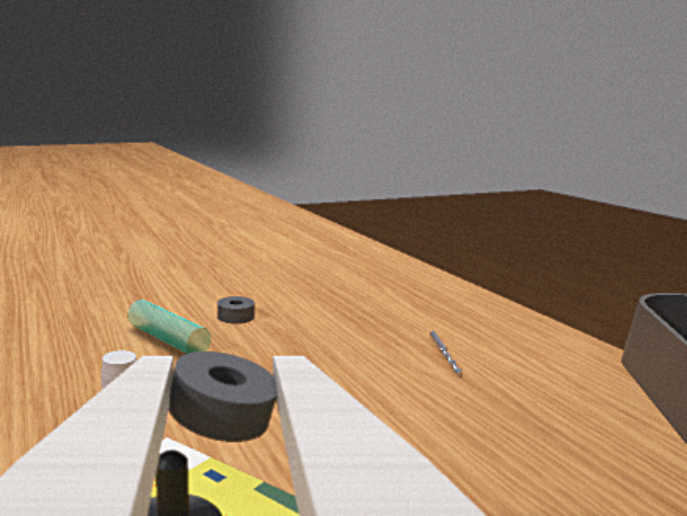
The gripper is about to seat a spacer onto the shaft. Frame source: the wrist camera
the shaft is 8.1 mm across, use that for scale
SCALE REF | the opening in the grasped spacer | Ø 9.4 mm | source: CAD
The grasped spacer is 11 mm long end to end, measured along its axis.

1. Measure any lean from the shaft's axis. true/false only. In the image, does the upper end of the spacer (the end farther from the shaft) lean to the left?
false
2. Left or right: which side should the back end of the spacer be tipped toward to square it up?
Left
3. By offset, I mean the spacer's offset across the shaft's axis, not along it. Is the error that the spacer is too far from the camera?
Yes
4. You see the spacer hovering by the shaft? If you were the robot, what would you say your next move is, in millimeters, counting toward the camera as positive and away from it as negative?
+8.5 mm
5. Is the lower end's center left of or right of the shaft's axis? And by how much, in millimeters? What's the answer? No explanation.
11.5 mm right
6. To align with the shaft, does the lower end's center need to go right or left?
left
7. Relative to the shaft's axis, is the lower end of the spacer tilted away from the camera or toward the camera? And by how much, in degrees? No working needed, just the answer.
1.2° away
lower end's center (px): [218, 413]
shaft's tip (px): [171, 455]
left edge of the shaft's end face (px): [160, 455]
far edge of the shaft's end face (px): [171, 449]
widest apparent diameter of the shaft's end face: 22 px
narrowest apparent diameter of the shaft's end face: 12 px
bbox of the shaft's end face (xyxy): [160, 449, 182, 461]
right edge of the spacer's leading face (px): [267, 421]
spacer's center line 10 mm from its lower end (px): [227, 377]
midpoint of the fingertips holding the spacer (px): [223, 368]
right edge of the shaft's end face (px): [182, 455]
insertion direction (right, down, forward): [0.00, 0.91, 0.42]
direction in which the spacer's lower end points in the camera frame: [-0.22, 0.88, 0.42]
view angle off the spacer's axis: 60.6°
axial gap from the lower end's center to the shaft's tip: 6.2 mm
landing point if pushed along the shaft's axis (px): [218, 435]
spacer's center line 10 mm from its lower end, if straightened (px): [217, 376]
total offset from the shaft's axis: 14.3 mm
